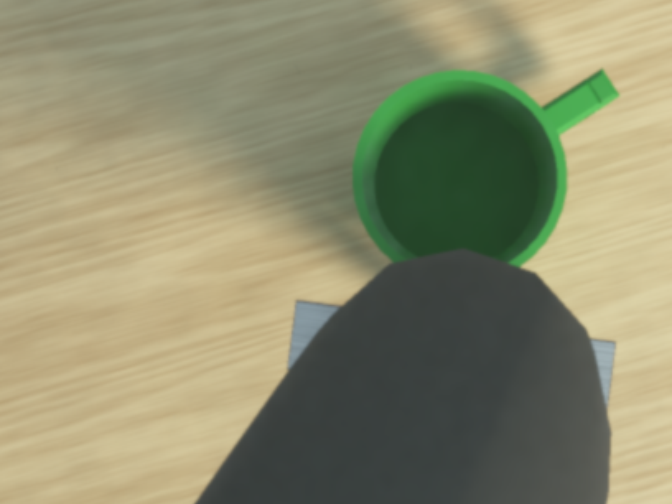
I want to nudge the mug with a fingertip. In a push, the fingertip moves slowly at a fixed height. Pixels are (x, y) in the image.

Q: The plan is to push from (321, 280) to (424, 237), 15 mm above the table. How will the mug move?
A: It slides, and turns counterclockwise by about 20° (seen from above).
